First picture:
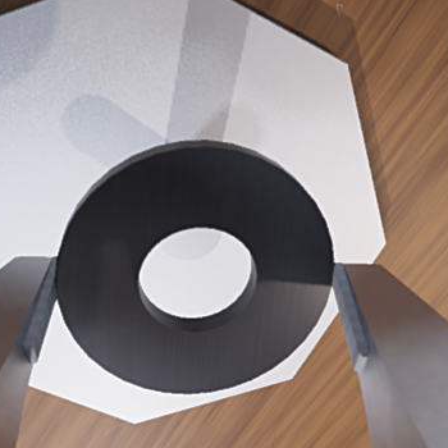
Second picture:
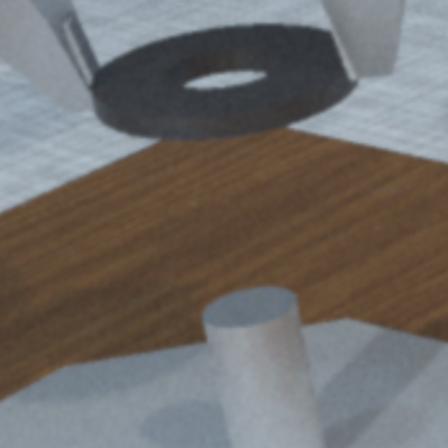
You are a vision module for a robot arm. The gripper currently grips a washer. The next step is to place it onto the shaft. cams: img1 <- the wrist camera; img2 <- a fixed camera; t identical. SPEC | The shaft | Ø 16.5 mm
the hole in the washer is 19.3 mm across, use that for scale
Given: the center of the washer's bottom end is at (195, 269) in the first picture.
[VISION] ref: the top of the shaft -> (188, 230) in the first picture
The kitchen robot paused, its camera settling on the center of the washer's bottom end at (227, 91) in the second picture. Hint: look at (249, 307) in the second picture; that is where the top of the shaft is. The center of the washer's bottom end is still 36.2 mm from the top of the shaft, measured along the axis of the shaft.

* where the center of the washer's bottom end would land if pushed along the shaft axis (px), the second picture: (267, 283)
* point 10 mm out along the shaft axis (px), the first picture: (189, 248)
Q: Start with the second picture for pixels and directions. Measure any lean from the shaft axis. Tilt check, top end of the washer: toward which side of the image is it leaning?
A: Right
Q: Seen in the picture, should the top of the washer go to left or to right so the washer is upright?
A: left
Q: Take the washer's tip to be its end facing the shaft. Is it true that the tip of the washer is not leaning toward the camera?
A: Yes
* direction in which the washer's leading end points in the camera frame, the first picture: [-0.10, -0.35, 0.93]
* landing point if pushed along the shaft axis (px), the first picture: (189, 193)
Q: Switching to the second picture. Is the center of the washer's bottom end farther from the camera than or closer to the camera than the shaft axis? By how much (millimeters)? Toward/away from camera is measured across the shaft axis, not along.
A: farther, 8.6 mm
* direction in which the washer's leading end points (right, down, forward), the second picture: [0.11, 0.89, 0.44]
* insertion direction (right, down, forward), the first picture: [-0.03, -0.35, 0.94]
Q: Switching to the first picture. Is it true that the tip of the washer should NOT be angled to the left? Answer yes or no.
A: yes
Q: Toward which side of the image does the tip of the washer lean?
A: Left
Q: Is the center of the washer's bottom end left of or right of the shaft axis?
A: right
